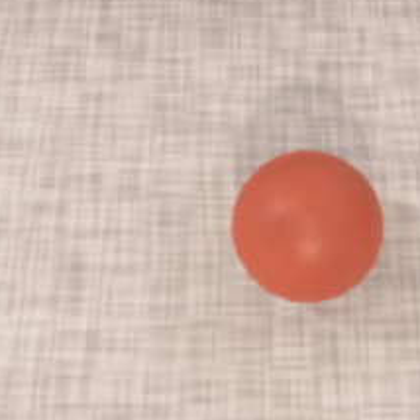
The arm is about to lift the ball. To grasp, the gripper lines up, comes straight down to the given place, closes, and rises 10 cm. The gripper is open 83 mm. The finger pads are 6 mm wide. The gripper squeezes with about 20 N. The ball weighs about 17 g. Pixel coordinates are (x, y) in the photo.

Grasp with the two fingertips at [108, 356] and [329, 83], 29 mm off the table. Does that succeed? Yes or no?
No
